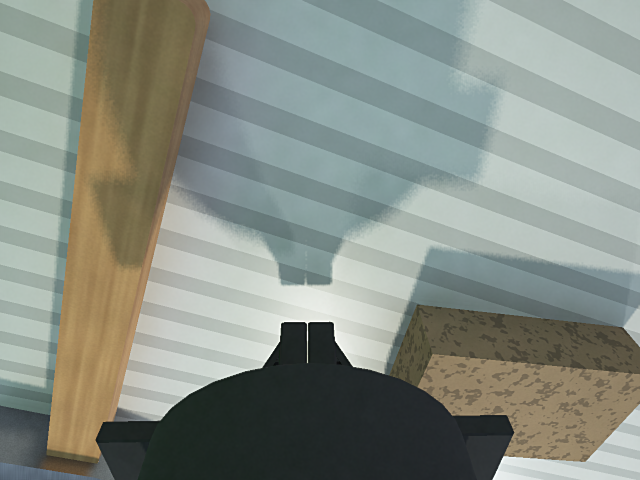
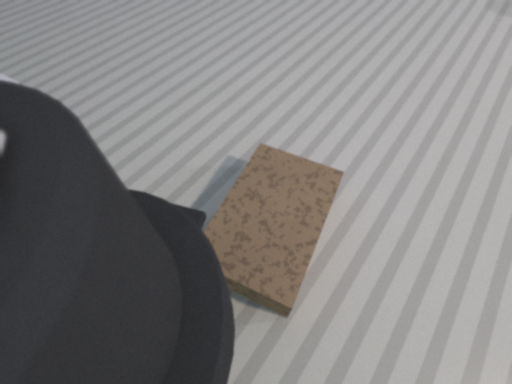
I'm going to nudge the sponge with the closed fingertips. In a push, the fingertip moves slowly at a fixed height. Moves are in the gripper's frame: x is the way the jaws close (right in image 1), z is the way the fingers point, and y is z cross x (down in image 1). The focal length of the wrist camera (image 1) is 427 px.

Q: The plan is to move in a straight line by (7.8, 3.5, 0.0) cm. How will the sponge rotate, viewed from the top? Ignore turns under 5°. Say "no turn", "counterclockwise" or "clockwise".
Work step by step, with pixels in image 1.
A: The push goes from (307, 329) to (492, 386).
In image 1, it goes mostly right.
The center of mass is at (506, 387).
The push's line passes through the center of mass.
Pushing right, through the center of mass, slides it with almost no turn.
Answer: no turn
